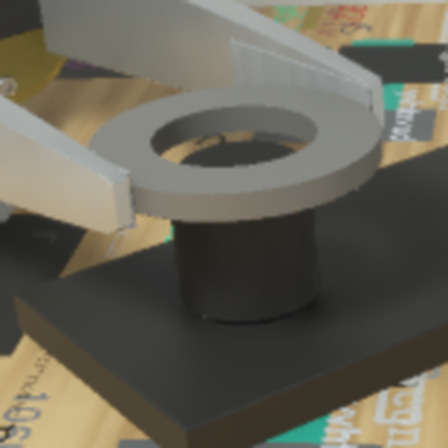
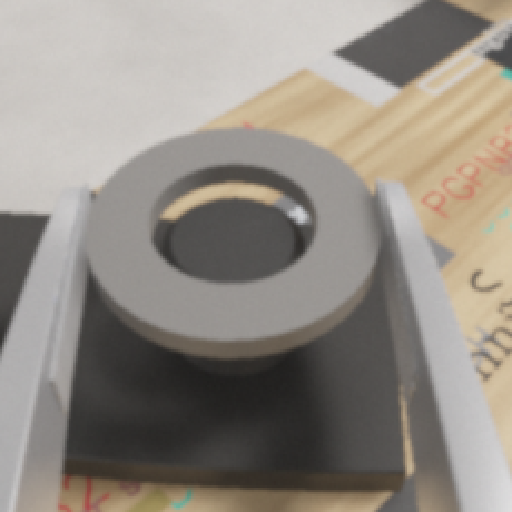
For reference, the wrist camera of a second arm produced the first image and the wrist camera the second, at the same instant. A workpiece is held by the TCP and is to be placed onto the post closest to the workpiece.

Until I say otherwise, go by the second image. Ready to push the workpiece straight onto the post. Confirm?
Yes. It's lined up and straight, so slide it straight on.

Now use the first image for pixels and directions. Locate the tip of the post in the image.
[238, 164]

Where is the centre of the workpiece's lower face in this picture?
[236, 162]

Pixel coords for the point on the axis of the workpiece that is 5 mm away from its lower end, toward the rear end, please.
[234, 135]

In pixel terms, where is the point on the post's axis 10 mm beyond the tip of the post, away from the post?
[234, 110]

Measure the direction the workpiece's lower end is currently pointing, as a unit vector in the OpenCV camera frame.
[0.07, 0.89, 0.45]

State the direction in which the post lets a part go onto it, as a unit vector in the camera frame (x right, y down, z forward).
[0.07, 0.89, 0.46]

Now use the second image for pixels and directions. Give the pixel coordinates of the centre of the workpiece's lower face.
[233, 239]

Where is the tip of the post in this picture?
[232, 238]

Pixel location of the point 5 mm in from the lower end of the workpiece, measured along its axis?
[232, 219]

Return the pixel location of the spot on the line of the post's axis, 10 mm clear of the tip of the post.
[231, 197]

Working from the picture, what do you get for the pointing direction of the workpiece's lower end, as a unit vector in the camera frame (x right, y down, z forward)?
[0.01, 0.75, 0.66]

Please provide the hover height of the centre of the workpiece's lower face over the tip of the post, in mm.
0.3 mm

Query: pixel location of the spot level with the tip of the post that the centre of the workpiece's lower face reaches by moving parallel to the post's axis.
[233, 240]

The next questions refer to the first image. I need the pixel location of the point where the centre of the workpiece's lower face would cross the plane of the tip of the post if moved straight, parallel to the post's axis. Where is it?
[236, 163]

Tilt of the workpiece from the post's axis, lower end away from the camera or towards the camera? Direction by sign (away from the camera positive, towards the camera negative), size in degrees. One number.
0
